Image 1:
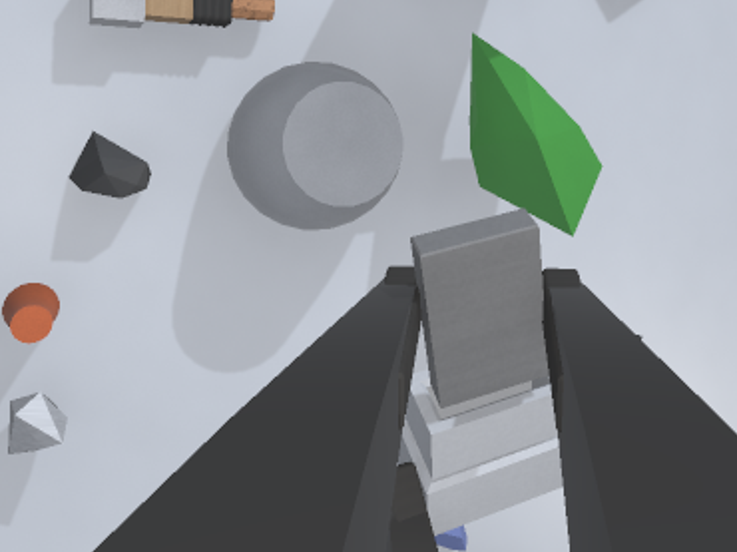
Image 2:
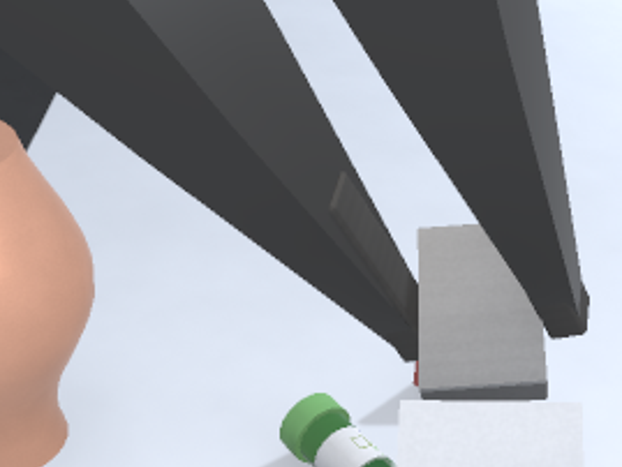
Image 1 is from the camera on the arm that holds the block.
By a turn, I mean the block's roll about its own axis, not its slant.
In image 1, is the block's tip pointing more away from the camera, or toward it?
Away
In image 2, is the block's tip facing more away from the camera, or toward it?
Toward
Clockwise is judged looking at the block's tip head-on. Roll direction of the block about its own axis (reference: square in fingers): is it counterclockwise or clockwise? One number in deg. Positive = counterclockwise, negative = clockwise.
-19.5
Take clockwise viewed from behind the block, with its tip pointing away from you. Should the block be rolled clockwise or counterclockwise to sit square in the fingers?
Clockwise
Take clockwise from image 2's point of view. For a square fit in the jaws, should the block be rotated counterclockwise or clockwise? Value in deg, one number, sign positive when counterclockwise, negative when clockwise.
+19.5
